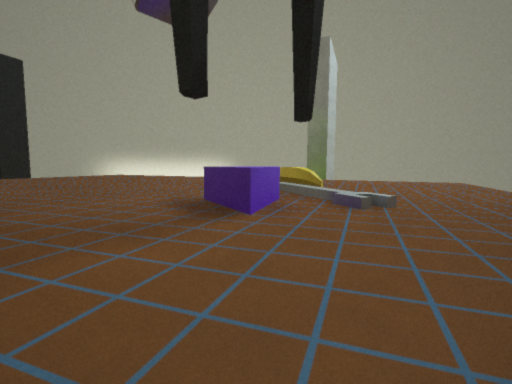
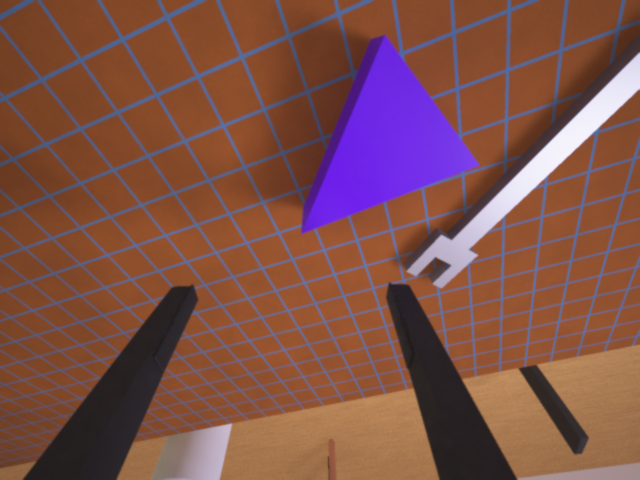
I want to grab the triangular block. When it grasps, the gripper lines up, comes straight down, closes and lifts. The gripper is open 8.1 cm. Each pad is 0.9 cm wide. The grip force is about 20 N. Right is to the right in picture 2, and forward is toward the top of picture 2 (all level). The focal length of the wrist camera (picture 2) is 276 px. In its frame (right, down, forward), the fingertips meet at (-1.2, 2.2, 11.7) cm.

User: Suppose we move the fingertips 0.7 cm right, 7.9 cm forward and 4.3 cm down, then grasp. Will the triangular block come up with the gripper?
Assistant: No
